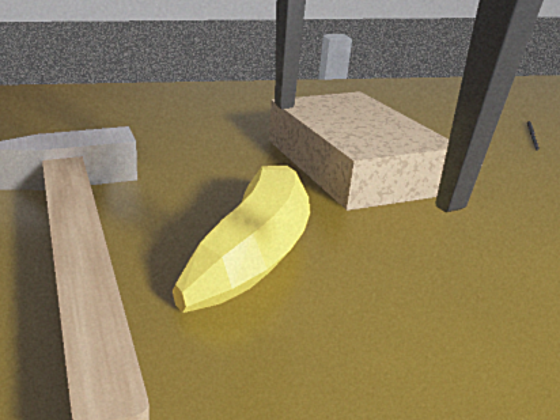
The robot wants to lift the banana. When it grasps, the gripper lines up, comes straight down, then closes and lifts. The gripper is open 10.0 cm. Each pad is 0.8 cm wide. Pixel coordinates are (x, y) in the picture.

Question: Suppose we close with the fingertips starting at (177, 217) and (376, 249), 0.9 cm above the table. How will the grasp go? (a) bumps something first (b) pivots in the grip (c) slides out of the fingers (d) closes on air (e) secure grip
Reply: e
